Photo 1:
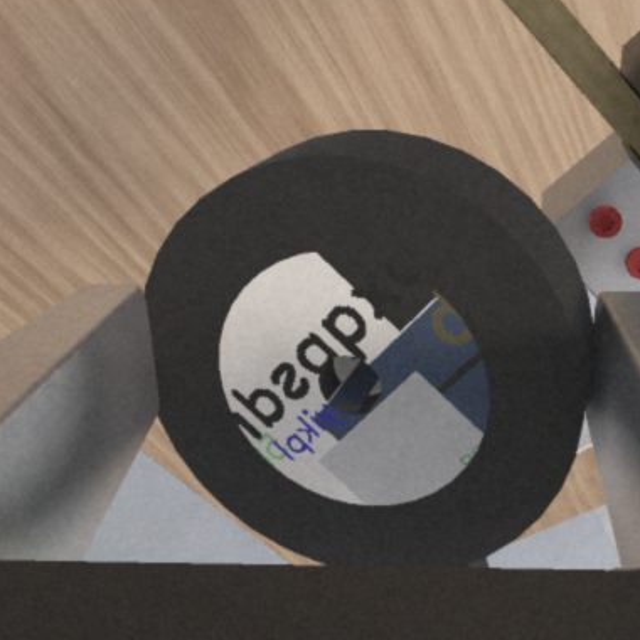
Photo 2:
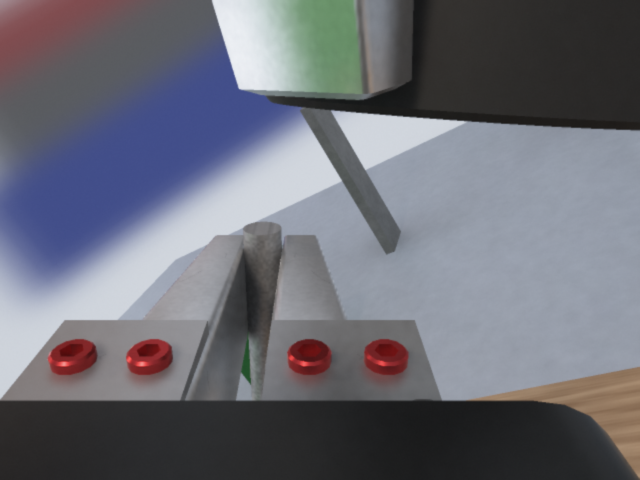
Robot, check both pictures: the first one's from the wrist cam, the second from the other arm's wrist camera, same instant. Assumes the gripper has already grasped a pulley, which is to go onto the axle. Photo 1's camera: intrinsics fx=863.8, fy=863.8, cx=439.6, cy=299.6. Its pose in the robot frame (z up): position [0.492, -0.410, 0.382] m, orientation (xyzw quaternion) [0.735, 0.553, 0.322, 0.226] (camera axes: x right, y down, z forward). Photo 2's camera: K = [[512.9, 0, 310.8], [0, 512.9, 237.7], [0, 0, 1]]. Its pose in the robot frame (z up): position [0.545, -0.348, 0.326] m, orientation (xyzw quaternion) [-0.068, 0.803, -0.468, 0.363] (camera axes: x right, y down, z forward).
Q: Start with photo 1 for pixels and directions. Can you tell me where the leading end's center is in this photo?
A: (387, 333)
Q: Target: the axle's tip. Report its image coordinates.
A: (481, 449)
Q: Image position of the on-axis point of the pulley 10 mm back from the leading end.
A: (361, 369)
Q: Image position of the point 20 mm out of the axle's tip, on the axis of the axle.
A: (468, 525)
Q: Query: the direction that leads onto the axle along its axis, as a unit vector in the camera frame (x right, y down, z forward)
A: [0.14, -0.36, 0.92]
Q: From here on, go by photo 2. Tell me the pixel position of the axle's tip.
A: (262, 228)
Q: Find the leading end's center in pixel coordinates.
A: (453, 112)
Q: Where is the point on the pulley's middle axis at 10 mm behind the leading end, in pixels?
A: (464, 34)
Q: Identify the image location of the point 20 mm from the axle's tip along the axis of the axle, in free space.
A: (257, 110)
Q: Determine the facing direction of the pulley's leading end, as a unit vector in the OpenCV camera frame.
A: [-0.06, 0.96, 0.28]
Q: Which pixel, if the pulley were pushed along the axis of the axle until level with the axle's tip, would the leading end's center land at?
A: (439, 255)
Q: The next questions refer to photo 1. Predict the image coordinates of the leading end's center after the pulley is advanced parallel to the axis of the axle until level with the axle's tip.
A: (415, 276)
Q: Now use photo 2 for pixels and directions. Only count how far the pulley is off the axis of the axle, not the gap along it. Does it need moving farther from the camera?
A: Yes.
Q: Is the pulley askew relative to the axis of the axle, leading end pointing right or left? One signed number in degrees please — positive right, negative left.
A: -3
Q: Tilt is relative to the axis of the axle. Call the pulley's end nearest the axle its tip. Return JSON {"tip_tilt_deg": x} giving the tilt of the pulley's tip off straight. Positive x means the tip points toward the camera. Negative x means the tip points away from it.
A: {"tip_tilt_deg": 5}
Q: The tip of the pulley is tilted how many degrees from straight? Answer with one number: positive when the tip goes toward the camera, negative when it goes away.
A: +5°
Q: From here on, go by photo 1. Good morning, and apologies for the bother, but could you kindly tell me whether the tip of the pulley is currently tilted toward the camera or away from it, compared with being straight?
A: Toward
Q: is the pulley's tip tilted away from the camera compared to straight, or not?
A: no
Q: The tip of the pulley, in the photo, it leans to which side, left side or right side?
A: right
